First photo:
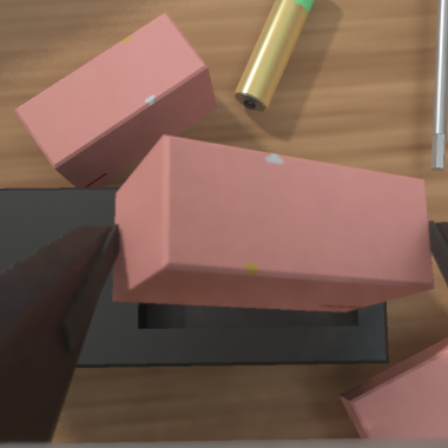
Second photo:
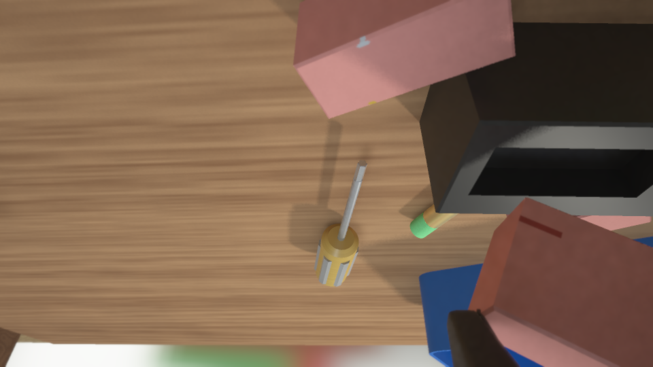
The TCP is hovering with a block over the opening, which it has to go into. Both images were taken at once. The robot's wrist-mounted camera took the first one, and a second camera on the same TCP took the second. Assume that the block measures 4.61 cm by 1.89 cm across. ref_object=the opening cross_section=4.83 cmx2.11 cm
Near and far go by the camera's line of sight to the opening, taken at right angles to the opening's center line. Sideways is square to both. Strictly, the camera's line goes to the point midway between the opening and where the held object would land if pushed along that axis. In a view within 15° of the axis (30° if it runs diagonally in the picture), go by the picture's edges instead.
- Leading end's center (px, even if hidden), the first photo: (236, 257)
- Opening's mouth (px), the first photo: (248, 279)
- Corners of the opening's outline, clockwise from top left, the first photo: (140, 233), (355, 231), (358, 326), (137, 329)
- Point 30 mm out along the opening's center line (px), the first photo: (240, 258)
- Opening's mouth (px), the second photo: (572, 174)
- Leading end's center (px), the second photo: (609, 254)
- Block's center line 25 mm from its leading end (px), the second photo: (592, 359)
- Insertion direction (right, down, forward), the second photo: [0.01, -0.82, 0.57]
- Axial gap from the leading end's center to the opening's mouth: 22 mm
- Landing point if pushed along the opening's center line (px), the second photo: (573, 177)
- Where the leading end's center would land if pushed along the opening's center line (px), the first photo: (242, 273)

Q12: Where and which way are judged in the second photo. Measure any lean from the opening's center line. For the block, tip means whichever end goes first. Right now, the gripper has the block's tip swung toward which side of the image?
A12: Right

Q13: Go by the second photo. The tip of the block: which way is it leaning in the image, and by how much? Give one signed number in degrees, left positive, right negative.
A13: -24°

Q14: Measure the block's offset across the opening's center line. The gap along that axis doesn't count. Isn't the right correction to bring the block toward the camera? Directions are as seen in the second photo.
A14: Yes

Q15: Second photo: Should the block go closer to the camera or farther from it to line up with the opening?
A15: Closer

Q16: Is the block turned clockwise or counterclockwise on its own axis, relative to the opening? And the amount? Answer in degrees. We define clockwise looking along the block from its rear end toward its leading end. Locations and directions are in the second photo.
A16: 0°

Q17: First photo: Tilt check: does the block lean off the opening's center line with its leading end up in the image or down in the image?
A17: Down
